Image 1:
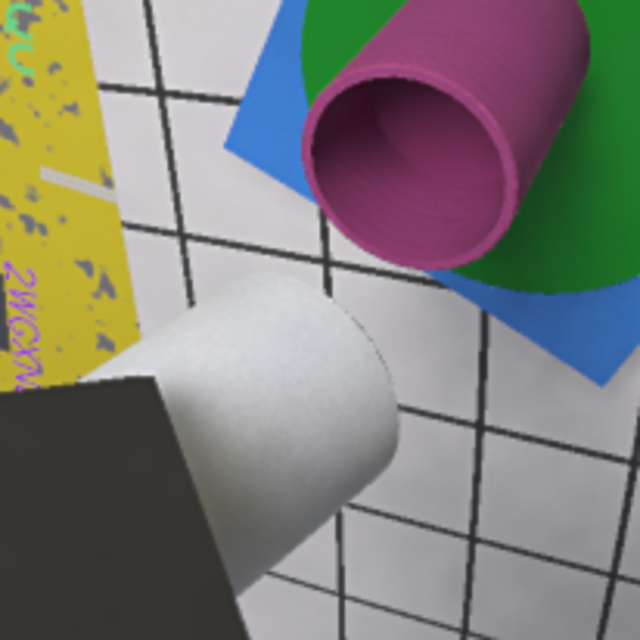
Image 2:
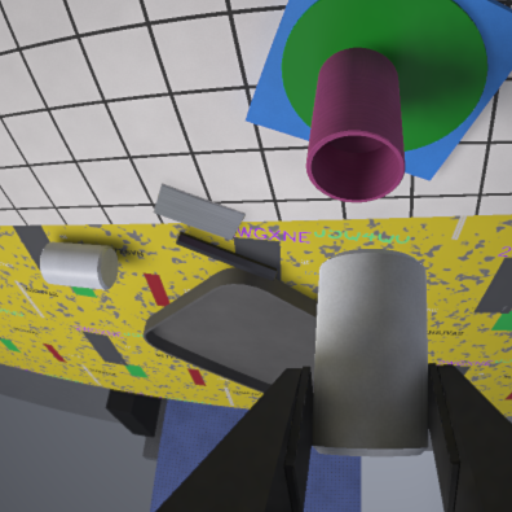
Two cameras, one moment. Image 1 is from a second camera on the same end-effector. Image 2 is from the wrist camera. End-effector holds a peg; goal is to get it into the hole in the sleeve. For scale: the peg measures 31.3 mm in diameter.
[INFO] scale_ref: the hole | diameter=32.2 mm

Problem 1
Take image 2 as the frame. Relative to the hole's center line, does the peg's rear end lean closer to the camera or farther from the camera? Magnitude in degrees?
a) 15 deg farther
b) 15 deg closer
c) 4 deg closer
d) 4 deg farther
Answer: a
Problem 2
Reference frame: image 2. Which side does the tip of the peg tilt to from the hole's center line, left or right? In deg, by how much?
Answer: right, 1 deg
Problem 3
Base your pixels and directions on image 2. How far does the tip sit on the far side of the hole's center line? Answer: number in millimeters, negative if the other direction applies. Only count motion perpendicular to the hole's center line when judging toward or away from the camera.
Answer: -3.0
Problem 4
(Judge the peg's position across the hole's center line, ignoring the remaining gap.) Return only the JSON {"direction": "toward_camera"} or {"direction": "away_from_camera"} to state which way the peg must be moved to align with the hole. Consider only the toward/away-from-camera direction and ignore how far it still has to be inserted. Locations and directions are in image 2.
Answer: {"direction": "away_from_camera"}
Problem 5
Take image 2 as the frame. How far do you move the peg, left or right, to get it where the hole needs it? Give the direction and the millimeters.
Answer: 6.0 mm left
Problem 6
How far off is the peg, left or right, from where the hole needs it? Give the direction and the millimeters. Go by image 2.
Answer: 6.0 mm right
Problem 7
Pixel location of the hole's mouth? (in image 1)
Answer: (406,172)
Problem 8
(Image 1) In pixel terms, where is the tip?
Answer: (311,374)
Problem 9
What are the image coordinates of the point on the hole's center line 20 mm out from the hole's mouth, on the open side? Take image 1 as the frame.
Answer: (359,237)
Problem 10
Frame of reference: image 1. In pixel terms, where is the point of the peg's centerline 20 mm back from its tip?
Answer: (204,454)
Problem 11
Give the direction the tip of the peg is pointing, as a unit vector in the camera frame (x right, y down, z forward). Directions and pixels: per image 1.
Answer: [0.74, -0.45, 0.50]
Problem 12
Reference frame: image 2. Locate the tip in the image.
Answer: (373,265)
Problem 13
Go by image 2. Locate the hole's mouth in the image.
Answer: (355,169)
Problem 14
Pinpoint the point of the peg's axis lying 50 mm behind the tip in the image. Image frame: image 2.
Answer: (370,438)
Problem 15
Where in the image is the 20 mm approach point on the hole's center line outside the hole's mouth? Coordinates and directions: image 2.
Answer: (354,211)
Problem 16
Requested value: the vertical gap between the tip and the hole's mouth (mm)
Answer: 43.8 mm
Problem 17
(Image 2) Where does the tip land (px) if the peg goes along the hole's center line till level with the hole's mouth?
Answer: (372,163)
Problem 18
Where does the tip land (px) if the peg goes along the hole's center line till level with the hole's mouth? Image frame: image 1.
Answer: (423,209)
